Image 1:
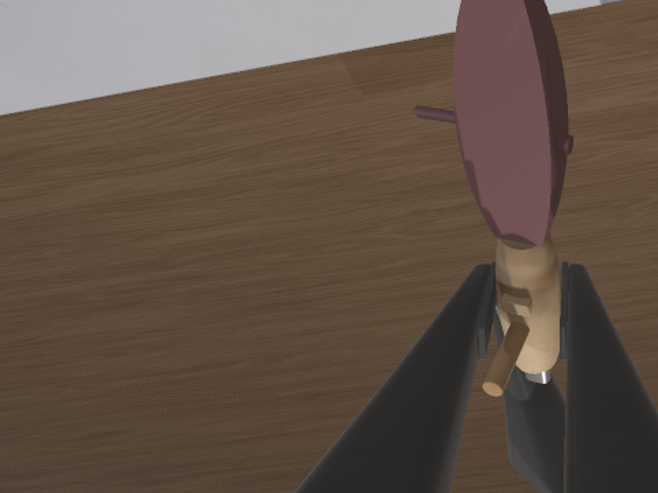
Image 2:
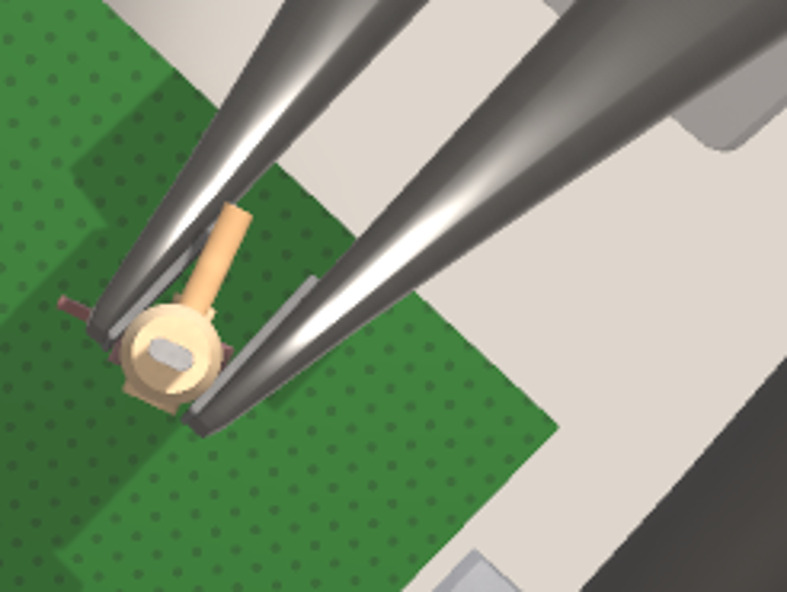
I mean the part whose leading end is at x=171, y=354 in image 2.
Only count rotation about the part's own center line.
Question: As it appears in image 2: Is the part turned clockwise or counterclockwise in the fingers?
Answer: counterclockwise
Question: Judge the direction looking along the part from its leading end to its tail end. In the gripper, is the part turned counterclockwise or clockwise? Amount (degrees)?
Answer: counterclockwise, 17 degrees
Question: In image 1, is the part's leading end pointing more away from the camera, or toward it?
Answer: away
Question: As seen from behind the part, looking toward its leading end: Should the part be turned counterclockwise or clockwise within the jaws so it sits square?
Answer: counterclockwise
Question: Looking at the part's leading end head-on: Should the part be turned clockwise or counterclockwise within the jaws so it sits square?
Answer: clockwise
